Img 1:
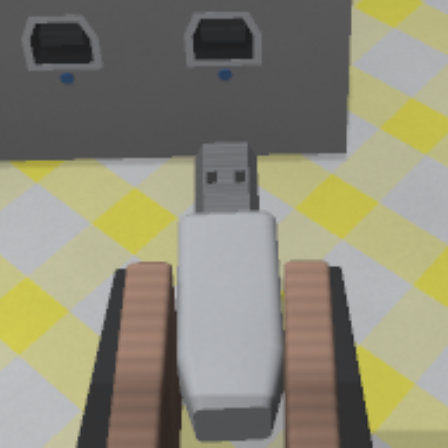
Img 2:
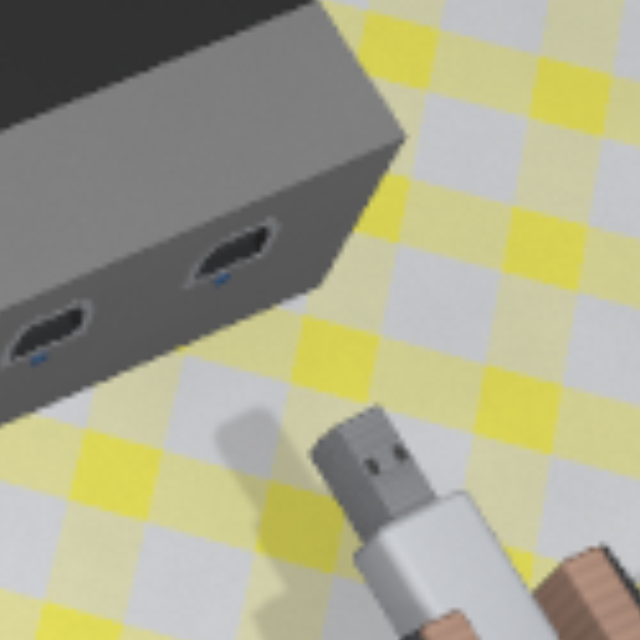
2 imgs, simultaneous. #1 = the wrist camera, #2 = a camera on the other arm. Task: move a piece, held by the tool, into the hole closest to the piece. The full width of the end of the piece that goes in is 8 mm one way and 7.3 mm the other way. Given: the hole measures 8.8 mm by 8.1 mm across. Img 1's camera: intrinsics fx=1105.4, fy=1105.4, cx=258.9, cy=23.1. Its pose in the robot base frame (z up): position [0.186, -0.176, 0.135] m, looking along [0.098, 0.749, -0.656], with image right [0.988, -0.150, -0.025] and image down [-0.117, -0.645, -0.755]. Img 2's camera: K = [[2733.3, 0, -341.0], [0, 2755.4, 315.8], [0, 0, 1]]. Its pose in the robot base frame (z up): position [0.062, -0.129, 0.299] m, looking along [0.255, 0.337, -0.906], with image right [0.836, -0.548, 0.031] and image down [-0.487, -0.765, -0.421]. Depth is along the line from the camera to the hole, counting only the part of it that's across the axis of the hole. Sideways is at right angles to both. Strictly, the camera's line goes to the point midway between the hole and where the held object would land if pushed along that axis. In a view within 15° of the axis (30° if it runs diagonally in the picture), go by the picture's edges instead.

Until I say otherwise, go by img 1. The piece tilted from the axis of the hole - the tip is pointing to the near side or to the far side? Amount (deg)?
near side, 3°
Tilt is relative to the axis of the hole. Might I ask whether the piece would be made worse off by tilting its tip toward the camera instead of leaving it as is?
Yes
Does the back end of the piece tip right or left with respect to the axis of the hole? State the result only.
right
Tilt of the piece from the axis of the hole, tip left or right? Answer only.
left
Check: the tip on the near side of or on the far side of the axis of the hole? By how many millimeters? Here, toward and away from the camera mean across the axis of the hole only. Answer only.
0 mm
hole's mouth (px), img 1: [222, 39]
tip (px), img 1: [225, 159]
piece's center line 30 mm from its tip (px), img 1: [231, 373]
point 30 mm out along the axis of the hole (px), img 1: [219, 199]
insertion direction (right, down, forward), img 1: [-0.01, -0.66, 0.76]
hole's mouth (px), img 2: [234, 251]
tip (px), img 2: [347, 425]
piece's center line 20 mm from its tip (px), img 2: [447, 587]
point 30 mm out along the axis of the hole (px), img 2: [375, 481]
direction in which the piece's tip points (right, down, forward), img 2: [-0.45, -0.84, 0.31]
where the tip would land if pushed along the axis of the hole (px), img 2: [239, 249]
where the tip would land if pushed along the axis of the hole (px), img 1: [227, 40]
